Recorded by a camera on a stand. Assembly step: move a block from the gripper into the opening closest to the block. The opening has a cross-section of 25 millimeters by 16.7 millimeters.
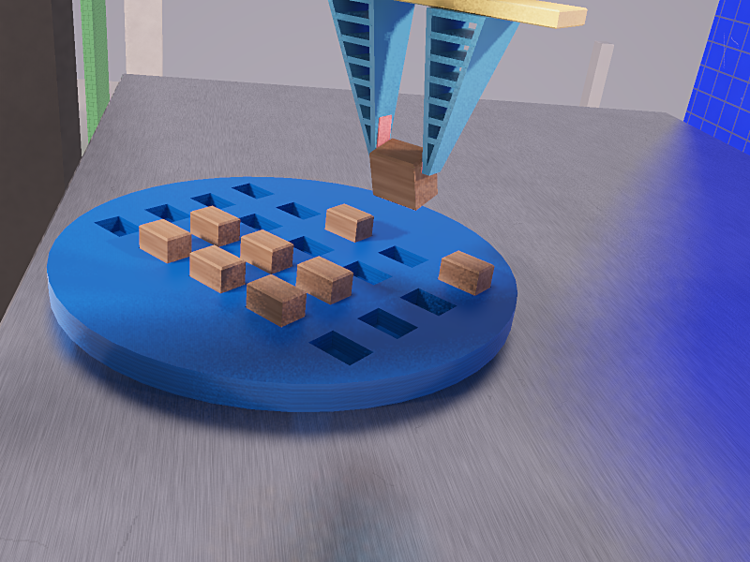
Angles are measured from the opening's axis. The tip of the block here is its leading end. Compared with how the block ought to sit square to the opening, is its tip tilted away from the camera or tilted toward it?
Away from the camera
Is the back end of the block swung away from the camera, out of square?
No
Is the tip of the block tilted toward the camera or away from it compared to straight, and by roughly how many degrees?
Away from the camera, 12°
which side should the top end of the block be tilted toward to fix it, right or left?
right
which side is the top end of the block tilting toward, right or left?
left
